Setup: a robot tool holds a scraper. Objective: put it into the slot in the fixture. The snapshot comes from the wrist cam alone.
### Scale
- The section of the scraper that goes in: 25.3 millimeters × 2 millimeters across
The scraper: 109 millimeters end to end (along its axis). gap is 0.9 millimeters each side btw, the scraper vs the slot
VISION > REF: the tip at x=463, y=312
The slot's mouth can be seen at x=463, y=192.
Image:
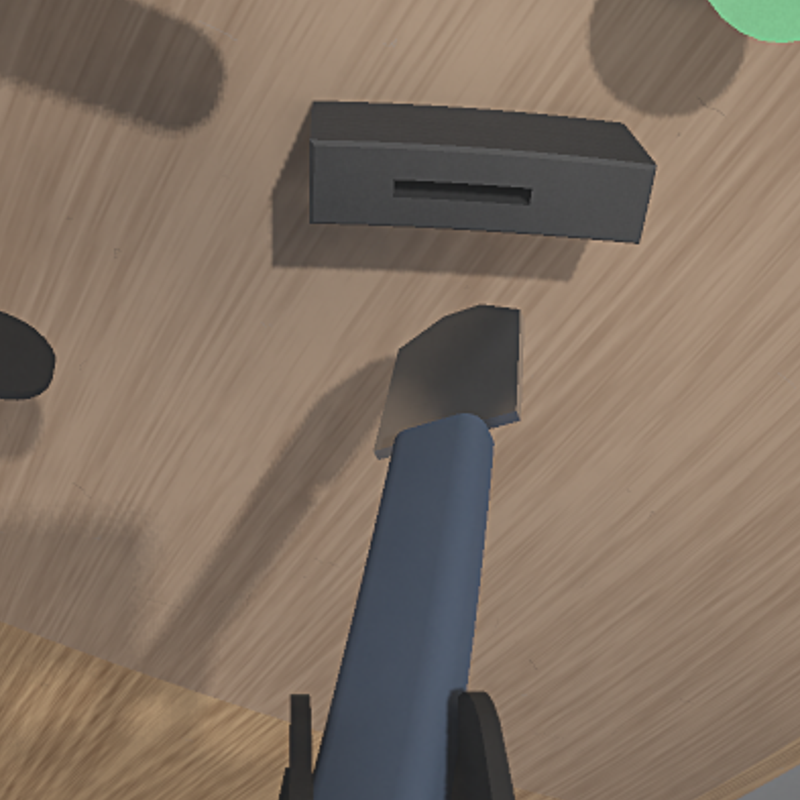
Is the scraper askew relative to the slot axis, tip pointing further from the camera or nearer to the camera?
Further

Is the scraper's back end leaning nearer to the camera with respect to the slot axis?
Yes

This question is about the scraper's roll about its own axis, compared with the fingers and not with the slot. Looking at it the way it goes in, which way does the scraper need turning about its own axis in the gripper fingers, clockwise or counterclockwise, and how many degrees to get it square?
31° clockwise

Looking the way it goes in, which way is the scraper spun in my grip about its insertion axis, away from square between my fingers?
Counterclockwise

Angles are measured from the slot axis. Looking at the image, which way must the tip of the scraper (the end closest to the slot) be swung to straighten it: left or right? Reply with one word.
left

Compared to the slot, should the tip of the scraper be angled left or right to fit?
Left.

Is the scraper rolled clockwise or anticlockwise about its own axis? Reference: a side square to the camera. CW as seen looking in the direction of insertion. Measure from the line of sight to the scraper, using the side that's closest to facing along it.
Anticlockwise

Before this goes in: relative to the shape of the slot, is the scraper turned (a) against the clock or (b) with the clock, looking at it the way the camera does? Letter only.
a

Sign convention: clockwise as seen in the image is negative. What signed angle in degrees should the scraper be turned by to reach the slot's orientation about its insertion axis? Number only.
-31

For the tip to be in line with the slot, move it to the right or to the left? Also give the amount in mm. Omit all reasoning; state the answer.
Right, 5.8 mm

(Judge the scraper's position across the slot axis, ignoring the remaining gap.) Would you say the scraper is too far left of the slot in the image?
Yes

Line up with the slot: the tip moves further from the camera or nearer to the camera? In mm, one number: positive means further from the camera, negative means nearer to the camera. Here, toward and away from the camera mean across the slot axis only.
-19.8
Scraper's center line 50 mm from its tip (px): x=437, y=483
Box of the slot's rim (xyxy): [393, 179, 532, 205]
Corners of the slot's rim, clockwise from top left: x=394, y=179, x=532, y=188, x=529, y=205, x=393, y=197
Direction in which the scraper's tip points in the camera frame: [0.25, -0.66, 0.70]
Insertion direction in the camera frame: [0.07, -0.69, 0.72]
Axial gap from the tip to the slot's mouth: 11.2 mm
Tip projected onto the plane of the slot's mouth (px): x=456, y=283
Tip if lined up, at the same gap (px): x=470, y=217
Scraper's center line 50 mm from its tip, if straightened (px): x=497, y=491
